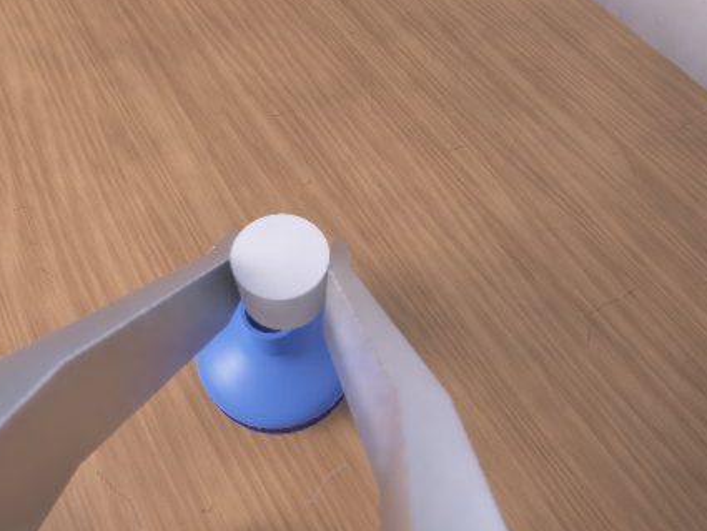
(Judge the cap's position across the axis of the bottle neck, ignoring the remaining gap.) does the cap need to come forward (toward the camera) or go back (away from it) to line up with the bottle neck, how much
back, 4 mm
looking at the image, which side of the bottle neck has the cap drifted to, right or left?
right
